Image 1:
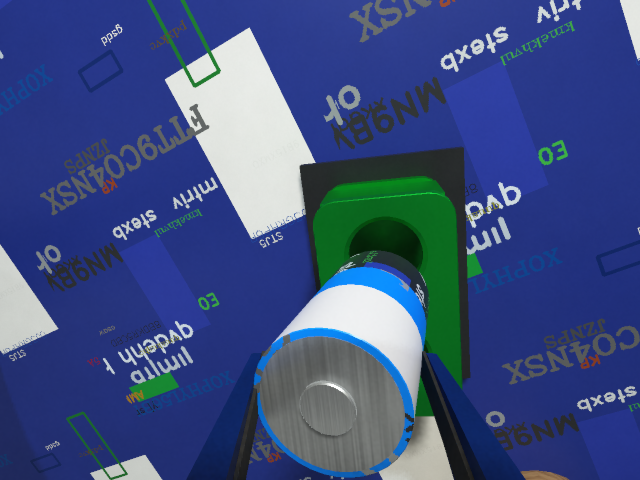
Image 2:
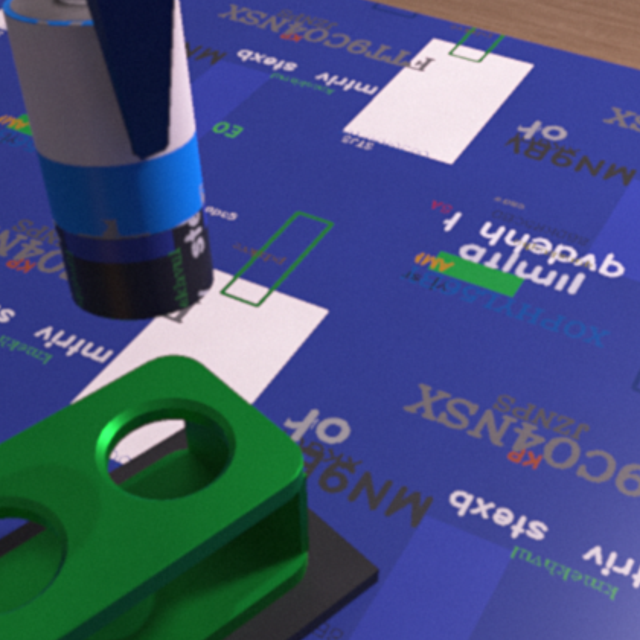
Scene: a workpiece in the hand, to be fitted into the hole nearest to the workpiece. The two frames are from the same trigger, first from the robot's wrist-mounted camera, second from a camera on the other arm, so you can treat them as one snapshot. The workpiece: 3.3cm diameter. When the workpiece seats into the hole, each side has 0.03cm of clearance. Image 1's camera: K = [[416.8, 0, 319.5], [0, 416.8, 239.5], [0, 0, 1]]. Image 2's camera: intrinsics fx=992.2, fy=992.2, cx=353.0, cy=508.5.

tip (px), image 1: [378, 298]
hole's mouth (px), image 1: [385, 256]
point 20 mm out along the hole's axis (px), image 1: [385, 273]
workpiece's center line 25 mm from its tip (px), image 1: [363, 329]
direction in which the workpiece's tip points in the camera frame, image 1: [0.29, -0.22, 0.93]
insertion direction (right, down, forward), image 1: [0.14, -0.29, 0.95]
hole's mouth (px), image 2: [166, 447]
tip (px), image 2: [143, 284]
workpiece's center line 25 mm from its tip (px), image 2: [123, 180]
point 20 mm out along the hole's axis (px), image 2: [155, 394]
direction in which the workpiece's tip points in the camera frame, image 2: [0.02, 0.74, 0.67]
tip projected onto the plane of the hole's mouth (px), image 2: [171, 435]
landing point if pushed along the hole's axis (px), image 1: [379, 249]

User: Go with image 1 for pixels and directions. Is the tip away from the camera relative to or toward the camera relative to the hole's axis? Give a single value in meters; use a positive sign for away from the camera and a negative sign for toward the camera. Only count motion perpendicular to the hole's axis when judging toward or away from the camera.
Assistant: -0.0035

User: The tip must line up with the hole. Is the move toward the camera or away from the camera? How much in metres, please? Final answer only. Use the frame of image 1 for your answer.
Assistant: 0.0035 m away

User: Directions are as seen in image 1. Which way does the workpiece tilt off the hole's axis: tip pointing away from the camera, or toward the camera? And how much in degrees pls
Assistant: 4° away

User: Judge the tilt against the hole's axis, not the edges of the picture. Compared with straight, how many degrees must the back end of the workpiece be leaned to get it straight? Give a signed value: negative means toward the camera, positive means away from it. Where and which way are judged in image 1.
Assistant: +4°

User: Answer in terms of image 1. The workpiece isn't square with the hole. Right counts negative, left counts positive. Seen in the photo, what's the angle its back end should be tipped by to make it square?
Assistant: -9°

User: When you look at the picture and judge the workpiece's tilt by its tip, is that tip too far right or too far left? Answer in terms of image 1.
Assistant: The tip is too far right.

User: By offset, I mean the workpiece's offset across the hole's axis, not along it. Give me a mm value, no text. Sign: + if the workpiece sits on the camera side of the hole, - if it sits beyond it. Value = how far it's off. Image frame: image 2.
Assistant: -3.9

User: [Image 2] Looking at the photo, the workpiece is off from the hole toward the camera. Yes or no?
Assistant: No
